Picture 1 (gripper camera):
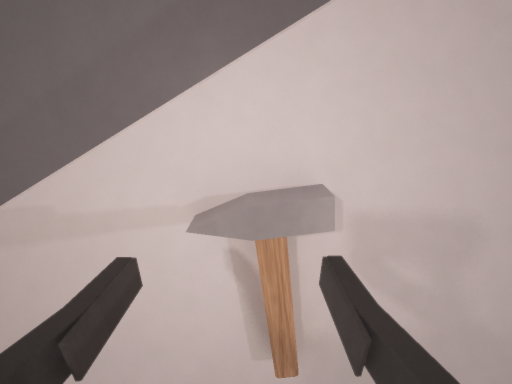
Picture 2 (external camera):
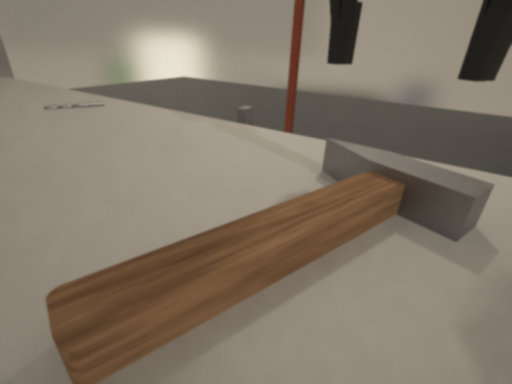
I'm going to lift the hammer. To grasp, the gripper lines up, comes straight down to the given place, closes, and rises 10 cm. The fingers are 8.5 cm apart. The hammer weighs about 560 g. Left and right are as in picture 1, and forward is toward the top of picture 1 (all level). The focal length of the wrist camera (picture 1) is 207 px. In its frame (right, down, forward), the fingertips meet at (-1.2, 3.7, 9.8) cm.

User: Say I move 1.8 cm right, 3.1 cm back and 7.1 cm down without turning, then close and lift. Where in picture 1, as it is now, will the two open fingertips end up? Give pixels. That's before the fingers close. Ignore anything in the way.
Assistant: (212, 241) and (312, 240)

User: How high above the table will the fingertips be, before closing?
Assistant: 0.9 cm

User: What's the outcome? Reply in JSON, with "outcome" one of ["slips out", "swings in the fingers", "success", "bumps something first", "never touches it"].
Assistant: {"outcome": "success"}
